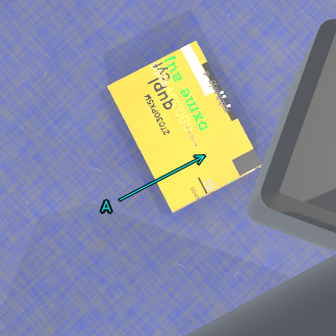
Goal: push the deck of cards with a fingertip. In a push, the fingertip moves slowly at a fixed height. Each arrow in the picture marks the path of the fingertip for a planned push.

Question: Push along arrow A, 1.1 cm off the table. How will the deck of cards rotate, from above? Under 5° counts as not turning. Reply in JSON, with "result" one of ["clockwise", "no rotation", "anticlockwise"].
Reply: {"result": "anticlockwise"}
